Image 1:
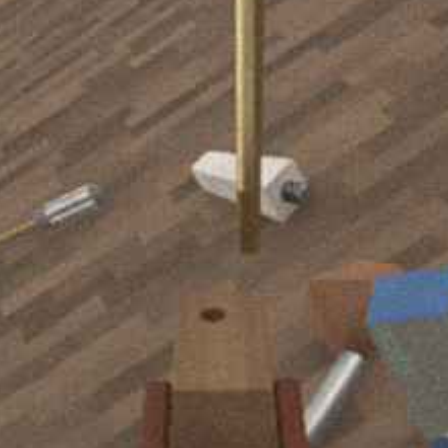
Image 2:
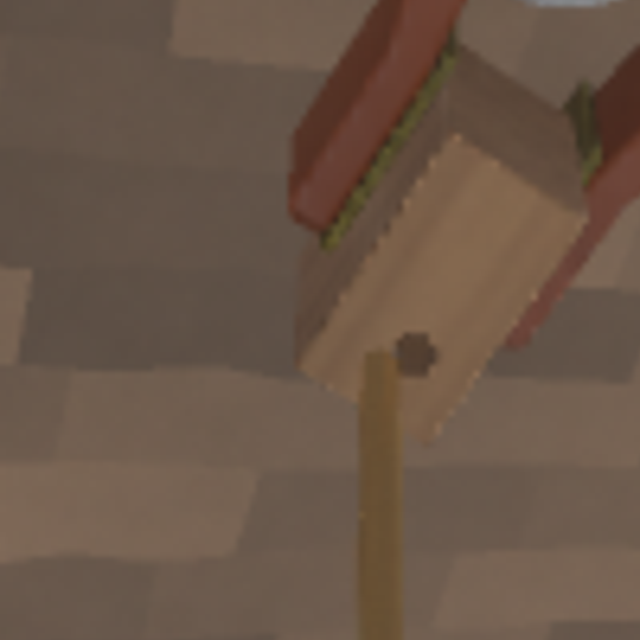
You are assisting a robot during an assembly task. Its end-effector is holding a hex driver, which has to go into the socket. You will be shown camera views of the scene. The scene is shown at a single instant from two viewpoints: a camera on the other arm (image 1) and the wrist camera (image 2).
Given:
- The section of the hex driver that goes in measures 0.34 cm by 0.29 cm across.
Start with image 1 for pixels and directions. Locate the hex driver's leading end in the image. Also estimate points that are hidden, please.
(248, 250)
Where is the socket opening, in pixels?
(213, 314)
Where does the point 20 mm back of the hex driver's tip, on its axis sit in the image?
(249, 114)
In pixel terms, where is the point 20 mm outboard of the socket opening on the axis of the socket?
(210, 196)
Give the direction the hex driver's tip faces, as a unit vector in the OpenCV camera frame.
[0.00, 0.79, 0.62]
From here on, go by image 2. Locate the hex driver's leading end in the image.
(380, 365)
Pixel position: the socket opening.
(414, 355)
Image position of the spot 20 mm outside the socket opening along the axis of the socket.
(418, 463)
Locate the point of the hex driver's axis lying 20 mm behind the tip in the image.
(380, 480)
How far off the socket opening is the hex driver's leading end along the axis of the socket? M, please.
0.0127 m
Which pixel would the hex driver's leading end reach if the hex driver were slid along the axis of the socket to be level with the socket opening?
(379, 299)
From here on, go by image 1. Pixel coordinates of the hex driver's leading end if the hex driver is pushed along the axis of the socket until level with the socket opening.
(247, 323)
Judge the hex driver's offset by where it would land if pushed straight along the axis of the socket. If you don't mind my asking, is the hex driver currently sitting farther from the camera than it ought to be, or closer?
closer
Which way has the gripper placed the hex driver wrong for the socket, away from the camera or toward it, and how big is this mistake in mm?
Toward the camera, 2.6 mm.
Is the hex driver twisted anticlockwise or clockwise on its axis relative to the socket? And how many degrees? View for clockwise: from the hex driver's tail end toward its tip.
Can't tell exactly from this view: somewhere between 9° anticlockwise and 48° anticlockwise. I'd look again from closer, or from another side.
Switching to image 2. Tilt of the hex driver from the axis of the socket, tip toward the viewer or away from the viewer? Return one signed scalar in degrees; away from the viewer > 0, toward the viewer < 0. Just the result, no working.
0
